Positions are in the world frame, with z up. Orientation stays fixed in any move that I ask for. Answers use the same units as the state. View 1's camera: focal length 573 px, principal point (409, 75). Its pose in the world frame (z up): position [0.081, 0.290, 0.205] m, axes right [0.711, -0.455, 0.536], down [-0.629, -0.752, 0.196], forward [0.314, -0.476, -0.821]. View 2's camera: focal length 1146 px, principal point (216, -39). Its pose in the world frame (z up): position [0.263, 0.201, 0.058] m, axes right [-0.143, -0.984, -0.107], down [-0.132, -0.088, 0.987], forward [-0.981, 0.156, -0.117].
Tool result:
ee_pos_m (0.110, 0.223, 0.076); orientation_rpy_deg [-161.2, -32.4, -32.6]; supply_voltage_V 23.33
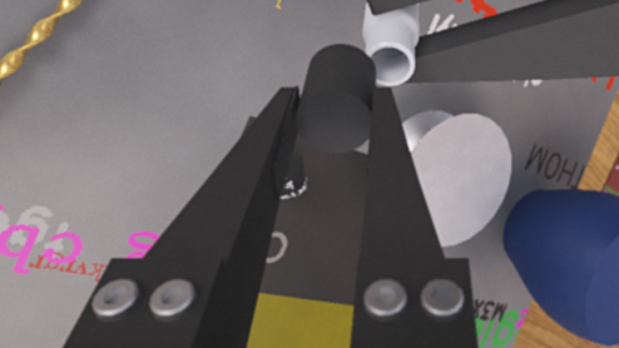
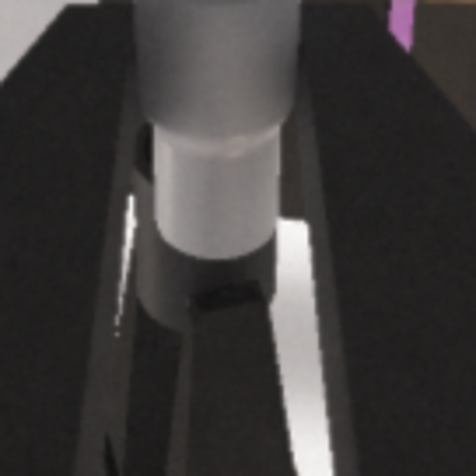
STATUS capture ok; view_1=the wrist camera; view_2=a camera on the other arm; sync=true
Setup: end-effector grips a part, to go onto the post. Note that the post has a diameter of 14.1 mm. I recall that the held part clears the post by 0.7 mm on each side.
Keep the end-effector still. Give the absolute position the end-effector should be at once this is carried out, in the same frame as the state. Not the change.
(0.110, 0.223, 0.076)
